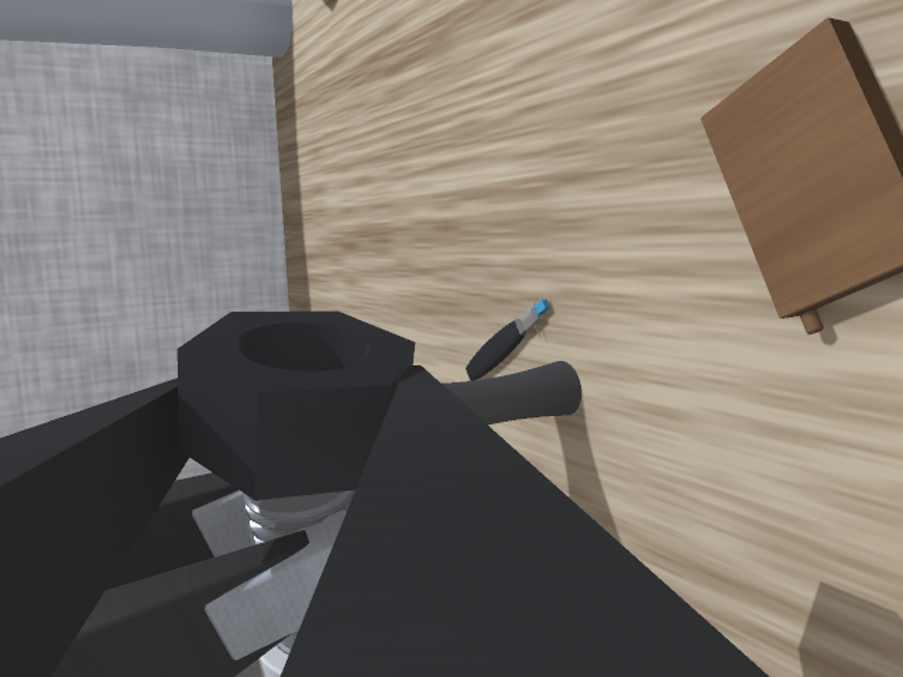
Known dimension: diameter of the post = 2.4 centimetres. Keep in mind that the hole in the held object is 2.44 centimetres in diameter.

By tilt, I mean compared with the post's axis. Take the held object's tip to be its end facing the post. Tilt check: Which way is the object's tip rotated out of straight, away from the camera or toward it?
The tip is rotated 1.8° toward the camera.

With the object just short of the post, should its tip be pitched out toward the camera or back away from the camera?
Back away from the camera

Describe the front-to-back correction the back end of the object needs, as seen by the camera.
Leaning toward the camera

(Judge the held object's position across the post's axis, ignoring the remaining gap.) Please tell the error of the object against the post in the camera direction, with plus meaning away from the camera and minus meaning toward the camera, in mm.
-3 mm

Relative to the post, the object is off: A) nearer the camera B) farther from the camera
A

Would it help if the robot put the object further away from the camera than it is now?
Yes

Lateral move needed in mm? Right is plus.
-1 mm

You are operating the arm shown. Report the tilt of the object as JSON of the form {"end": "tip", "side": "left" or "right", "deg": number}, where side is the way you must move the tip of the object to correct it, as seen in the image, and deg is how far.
{"end": "tip", "side": "right", "deg": 10.7}
